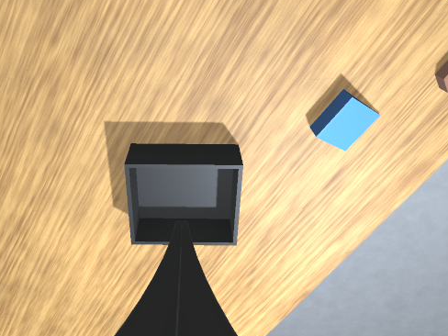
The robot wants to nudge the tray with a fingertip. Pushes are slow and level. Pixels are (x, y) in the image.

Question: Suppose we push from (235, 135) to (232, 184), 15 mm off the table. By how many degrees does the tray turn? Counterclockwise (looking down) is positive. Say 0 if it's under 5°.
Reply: -24
